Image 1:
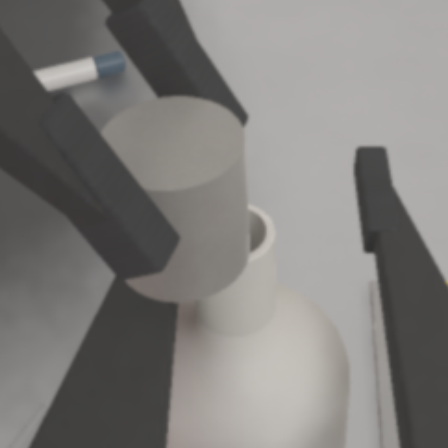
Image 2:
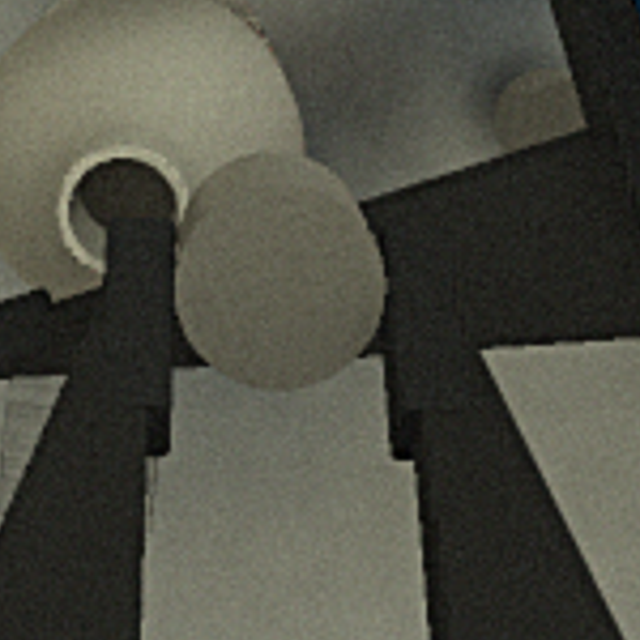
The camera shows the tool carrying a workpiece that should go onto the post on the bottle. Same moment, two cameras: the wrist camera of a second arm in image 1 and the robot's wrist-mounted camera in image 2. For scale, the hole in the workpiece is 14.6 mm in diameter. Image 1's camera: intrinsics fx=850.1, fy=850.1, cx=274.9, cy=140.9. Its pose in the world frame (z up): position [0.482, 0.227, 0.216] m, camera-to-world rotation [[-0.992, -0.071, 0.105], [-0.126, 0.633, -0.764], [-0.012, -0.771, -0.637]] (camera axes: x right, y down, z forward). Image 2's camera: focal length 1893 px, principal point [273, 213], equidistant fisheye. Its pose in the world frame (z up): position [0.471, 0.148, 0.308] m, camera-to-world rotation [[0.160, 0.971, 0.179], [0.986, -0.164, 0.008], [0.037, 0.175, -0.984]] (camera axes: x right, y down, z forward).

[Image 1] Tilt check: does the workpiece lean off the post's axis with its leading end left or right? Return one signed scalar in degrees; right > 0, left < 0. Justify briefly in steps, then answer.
Leading end at [184, 252]
10 mm back along its center line: [178, 199]
If it were straight, that would be at [178, 199]
The difference has a component of 0.0 px left
At about 7.74 px/mm, that's 0.0 / 7.74 = 0.0 mm
Its rear end leans asin(0.0 / 10) = 0° that way
Answer: 0

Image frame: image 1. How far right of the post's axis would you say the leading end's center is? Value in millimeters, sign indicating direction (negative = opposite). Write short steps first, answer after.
Leading end at [184, 252], post at [231, 231]
Gap along the axis ≈ 9.9 mm
Pushed straight on, it lands at [189, 299]
Its miss has a component of 47.3 px left
Scale that way ≈ 6.64 px/mm
Offset = 47.3 / 6.64 = 7.1 mm
Answer: -7.1

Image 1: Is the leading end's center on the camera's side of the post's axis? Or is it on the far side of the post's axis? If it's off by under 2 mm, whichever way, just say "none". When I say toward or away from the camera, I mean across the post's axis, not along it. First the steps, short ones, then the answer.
Leading end at [184, 252], post at [231, 231]
Gap along the axis ≈ 9.9 mm
Pushed straight on, it lands at [189, 299]
Its miss has a component of 63.3 px towards the camera
Scale that way ≈ 4.92 px/mm
Offset = 63.3 / 4.92 = 12.9 mm
Answer: Camera's side

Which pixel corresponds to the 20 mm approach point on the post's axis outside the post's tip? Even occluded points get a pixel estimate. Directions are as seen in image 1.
[224, 132]

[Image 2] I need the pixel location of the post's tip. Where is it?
[123, 212]

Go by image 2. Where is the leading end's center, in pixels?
[271, 244]

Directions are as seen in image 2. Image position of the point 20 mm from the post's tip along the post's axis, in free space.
[114, 251]

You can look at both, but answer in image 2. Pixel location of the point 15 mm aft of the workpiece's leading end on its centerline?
[277, 276]

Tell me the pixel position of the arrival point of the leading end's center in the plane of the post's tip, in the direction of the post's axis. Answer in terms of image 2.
[268, 225]
